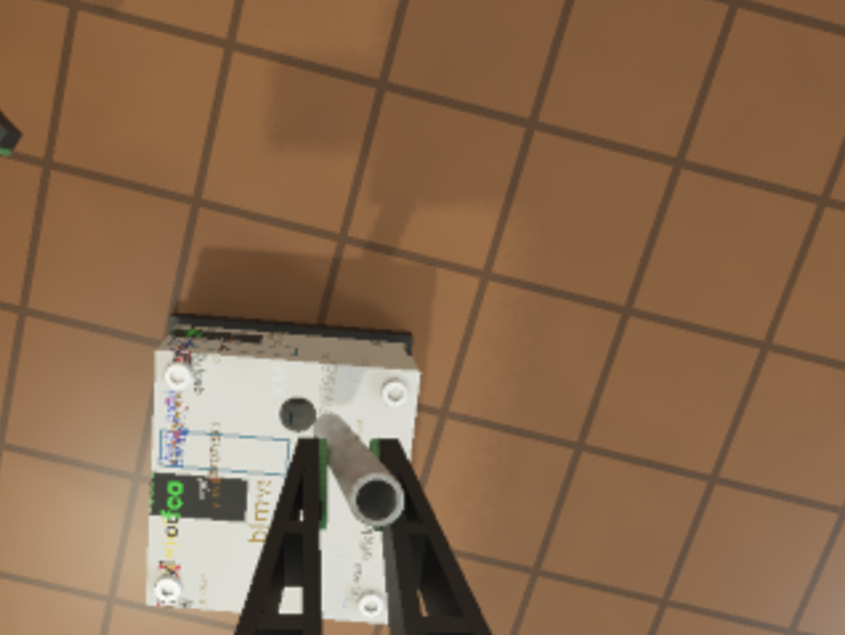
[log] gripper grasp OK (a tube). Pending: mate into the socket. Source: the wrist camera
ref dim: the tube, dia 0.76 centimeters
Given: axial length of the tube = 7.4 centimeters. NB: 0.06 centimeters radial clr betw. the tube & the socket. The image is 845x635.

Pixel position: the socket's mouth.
(297, 414)
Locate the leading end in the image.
(329, 429)
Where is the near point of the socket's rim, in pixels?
(297, 396)
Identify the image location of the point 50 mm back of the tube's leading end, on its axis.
(356, 469)
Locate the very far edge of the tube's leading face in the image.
(330, 446)
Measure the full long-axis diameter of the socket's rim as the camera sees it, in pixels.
37 px
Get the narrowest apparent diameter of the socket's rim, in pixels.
36 px
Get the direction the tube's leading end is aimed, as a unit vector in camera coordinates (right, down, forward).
[-0.05, -0.09, 0.99]
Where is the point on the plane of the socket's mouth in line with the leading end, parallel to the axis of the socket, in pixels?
(328, 415)
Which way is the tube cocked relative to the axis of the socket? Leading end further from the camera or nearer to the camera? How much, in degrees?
Further, 9°
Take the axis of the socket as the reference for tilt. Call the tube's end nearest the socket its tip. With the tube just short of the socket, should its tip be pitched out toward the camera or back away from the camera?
Out toward the camera
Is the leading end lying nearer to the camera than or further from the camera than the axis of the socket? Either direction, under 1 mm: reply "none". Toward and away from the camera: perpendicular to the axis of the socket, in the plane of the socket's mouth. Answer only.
none
